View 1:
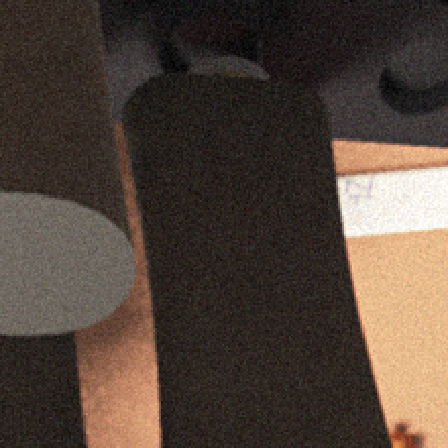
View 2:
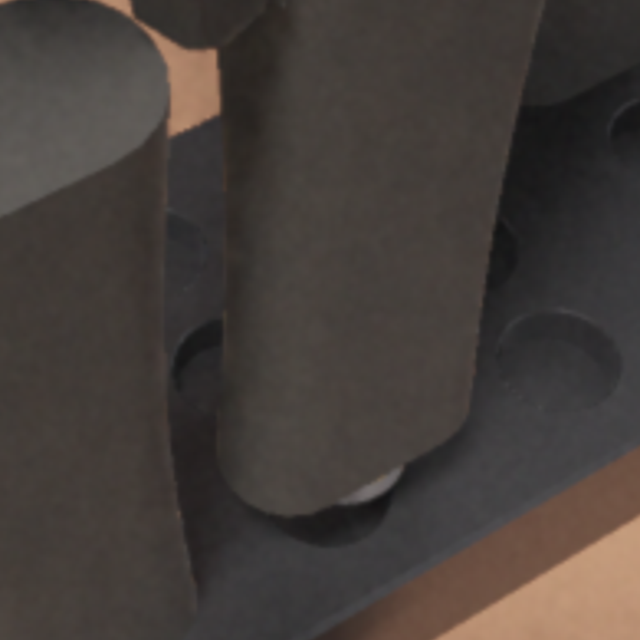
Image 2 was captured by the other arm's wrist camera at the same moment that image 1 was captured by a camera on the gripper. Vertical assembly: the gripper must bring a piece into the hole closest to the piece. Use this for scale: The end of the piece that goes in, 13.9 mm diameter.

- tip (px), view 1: (223, 95)
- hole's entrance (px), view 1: (210, 58)
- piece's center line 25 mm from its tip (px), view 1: (243, 227)
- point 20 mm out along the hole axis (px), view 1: (223, 161)
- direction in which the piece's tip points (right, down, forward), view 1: [-0.12, -0.85, 0.51]
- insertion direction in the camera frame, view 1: [-0.11, -0.87, 0.48]
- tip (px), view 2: (341, 451)
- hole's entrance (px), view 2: (327, 489)
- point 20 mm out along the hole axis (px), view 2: (339, 386)
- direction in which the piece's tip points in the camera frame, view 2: [0.02, 0.45, 0.89]
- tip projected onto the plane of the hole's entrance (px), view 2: (337, 485)
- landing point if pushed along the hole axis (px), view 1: (218, 60)
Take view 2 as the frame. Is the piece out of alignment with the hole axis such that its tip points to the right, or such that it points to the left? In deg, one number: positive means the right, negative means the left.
1
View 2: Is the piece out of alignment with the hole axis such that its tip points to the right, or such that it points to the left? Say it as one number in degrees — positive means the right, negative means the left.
1
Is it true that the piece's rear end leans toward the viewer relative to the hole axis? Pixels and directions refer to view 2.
no
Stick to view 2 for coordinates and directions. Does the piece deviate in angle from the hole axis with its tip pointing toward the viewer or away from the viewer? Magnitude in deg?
2° toward
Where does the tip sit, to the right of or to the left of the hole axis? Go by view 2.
right
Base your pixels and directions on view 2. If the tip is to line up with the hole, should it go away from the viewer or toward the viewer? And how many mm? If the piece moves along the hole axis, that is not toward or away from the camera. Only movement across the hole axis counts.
0.6 mm toward
